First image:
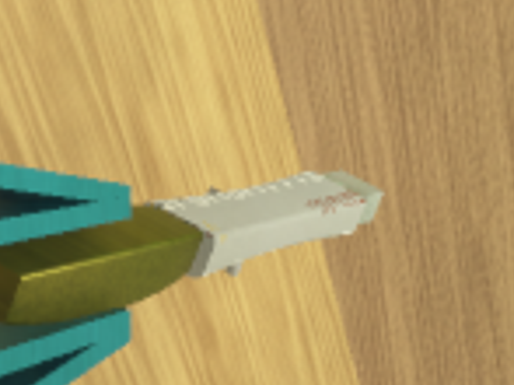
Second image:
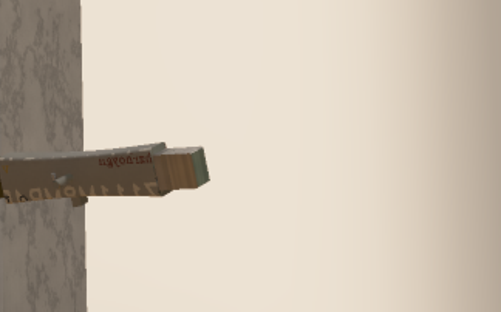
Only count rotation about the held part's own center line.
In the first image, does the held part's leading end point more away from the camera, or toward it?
Away
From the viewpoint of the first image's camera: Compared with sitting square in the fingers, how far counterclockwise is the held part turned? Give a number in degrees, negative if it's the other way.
-24
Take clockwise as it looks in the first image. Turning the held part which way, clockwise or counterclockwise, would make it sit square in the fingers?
Counterclockwise
